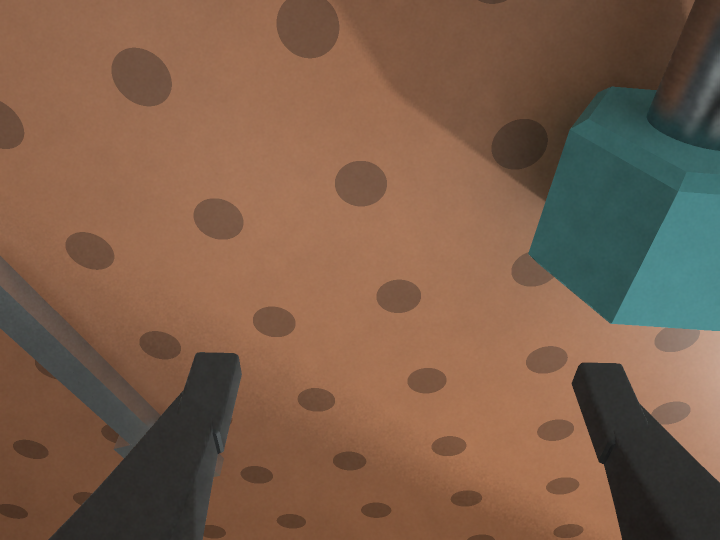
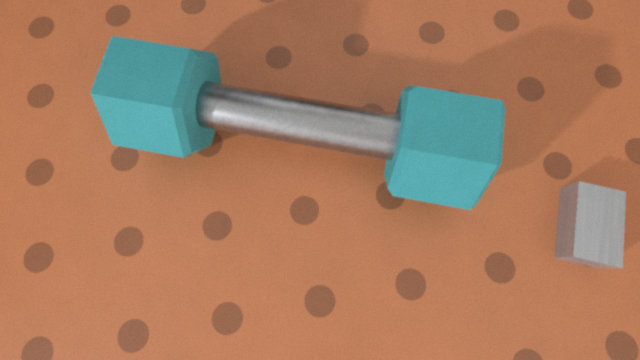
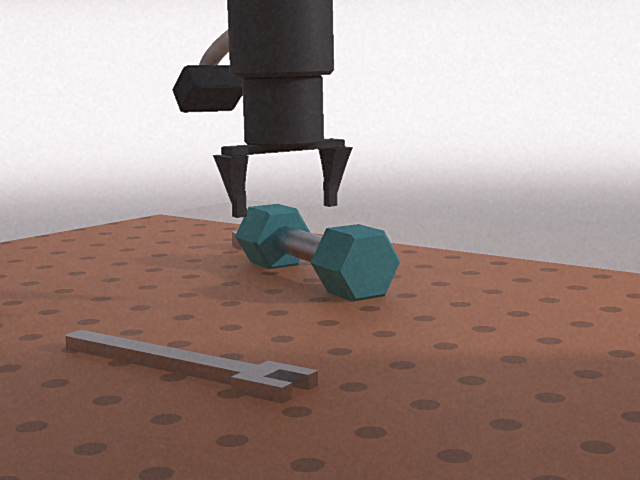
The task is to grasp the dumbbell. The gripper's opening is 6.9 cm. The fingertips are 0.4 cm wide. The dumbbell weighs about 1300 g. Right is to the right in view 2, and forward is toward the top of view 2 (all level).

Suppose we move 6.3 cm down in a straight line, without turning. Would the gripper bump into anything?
Yes
